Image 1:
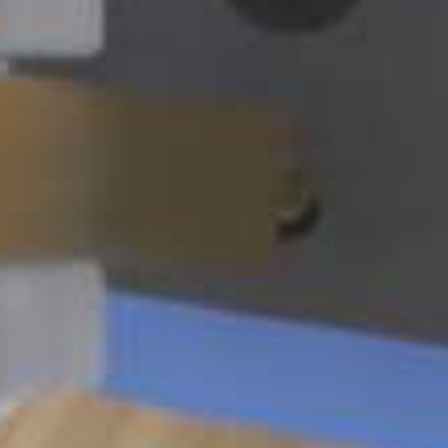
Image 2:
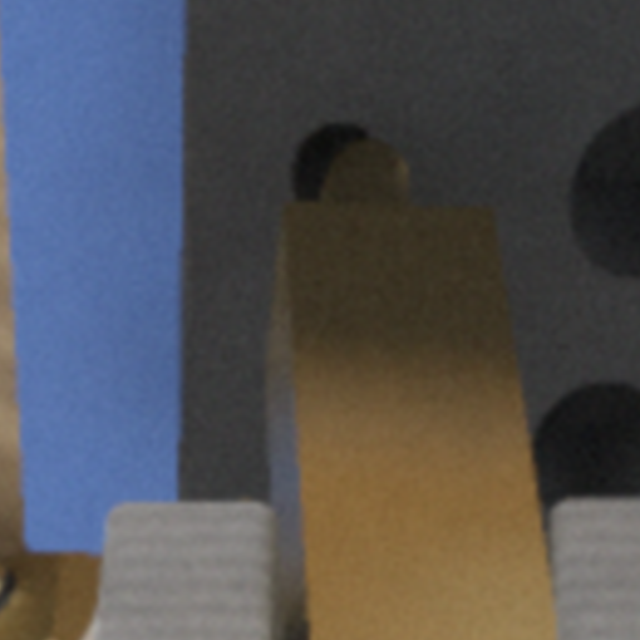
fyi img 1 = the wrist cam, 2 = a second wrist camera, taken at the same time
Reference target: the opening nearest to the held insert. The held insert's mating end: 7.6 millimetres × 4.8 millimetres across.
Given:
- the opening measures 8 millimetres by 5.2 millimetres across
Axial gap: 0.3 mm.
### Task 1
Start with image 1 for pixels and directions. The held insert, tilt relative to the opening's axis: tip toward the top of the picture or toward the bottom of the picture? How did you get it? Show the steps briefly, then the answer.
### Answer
Tip at (277, 187)
20 mm back along its center line: (105, 171)
If it were straight, that would be at (102, 194)
The difference has a component of 22.7 px toward the top of the picture
At about 14.96 px/mm, that's 22.7 / 14.96 = 1.5 mm
Its rear end leans asin(1.5 / 20) = 4° that way, so its tip points toward the bottom of the picture
=> Down
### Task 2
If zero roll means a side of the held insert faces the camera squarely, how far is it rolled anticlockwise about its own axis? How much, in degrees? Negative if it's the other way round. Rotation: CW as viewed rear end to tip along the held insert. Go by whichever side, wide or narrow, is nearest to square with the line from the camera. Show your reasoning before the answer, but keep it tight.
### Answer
Across its tip, its midline runs from (273, 218) to (282, 156)
Square to the camera, that would run from (275, 218) to (280, 155)
So it's rolled about 4° clockwise
=> -4
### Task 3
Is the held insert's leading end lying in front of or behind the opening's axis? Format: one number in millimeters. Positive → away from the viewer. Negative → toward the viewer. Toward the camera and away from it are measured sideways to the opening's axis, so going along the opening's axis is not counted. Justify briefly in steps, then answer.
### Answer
Image 1: tip at (277, 187), opening at (276, 206)
Image 2: tip at (365, 186), opening at (338, 177)
Let g be the gap along the axis, d the offset away from image 1's camera, and s the offset downward in image 1
s ≈ -1.5 mm
In image 1 it looks -0.2 mm out along the axis: 0.59 g + 0.8 d + 0.01 s = -0.2
In image 2 it looks 0.5 mm out along the axis: 0.67 g - 0.74 d + 0.08 s = 0.5
Solving: g = 0.4 mm, d = -0.5 mm
=> -0.5
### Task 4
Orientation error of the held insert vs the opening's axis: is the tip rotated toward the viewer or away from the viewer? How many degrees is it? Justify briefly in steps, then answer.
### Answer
If it were straight, the held insert would be seen about 36° from end-on
It's seen about 36° from end-on
Its rear end leans 36 - 36 = 0°
=> 0°
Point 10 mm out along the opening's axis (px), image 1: (193, 211)
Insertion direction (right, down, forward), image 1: [0.43, 0.02, 0.90]
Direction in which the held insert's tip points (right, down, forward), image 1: [0.42, 0.10, 0.90]
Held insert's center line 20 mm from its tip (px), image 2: (392, 456)
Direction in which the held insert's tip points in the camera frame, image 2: [-0.08, -0.69, 0.72]
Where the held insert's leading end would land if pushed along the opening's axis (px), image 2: (365, 182)
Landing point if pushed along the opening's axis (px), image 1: (280, 187)
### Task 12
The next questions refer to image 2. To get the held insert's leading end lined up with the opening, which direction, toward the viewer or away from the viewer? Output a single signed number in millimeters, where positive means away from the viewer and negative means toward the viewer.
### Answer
-0.4
